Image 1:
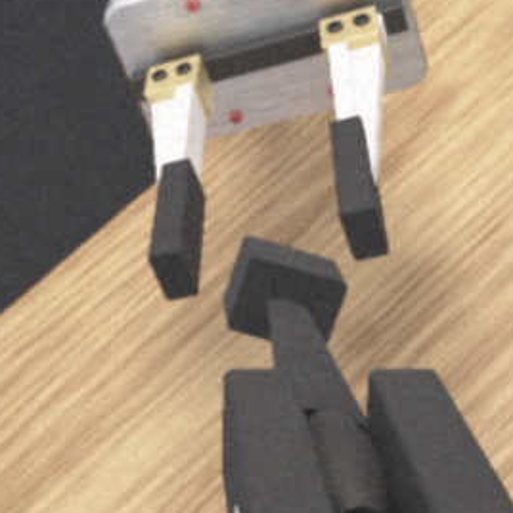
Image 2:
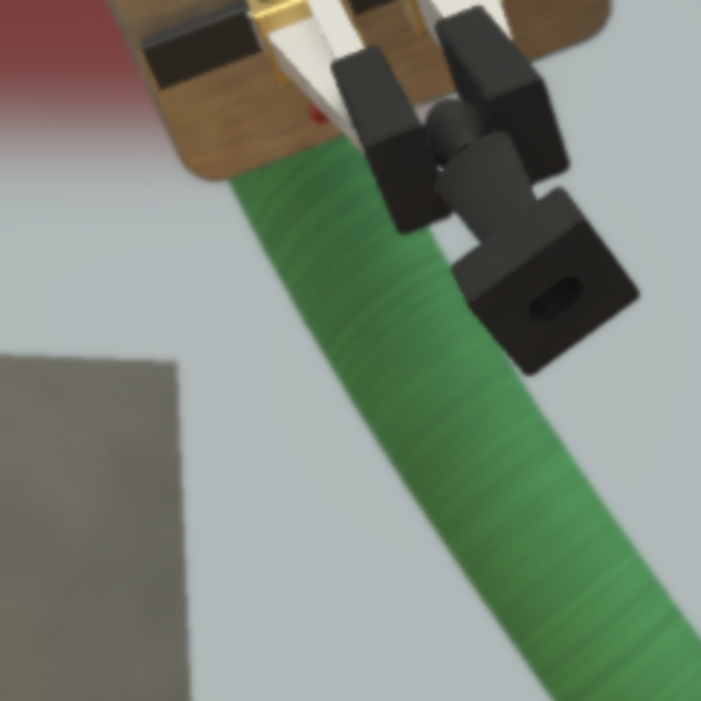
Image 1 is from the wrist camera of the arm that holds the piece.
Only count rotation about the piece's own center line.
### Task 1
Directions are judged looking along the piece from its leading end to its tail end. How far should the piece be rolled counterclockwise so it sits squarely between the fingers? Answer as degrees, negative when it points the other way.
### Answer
-17.1
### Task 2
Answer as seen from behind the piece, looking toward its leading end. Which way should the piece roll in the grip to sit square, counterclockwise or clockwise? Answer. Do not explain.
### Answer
Counterclockwise
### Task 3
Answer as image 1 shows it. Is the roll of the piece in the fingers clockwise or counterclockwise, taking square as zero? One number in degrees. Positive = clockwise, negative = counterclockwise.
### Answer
17.1
